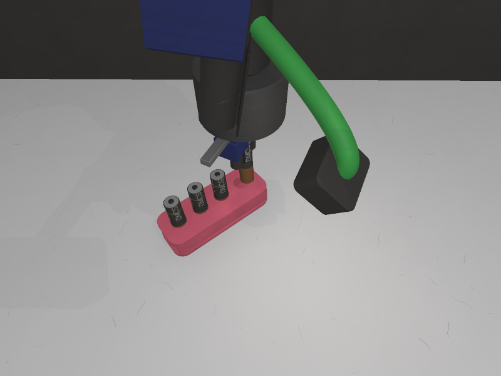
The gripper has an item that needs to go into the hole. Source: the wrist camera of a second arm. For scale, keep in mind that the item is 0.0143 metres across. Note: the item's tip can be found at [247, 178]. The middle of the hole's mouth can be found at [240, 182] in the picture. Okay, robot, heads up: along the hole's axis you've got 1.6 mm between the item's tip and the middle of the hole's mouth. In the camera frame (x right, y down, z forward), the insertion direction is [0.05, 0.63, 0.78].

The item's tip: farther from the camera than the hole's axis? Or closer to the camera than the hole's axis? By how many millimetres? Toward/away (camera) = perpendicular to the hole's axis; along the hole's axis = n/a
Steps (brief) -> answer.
Tip at [247, 178], hole at [240, 182]
Gap along the axis ≈ 1.6 mm
Pushed straight in, it lands at [247, 179]
Its miss has a component of 2.1 px farther from the camera
Scale that way ≈ 0.75 px/mm
Offset = 2.1 / 0.75 = 2.8 mm
Final answer: 2.8 mm farther
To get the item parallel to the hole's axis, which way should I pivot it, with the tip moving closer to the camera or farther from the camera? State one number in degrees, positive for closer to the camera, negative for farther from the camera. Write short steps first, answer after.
Tip at [247, 178]
20 mm back along its center line: [245, 164]
If it were straight, that would be at [246, 165]
The difference has a component of 0.6 px farther from the camera
At about 0.76 px/mm, that's 0.6 / 0.76 = 0.8 mm
Its back end leans asin(0.8 / 20) = 2° that way, so its tip points closer to the camera
Final answer: -2
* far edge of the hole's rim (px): [240, 176]
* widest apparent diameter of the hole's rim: 15 px
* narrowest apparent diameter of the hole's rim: 11 px
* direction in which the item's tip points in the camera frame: [0.06, 0.65, 0.75]
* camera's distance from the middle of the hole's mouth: 34.5 cm
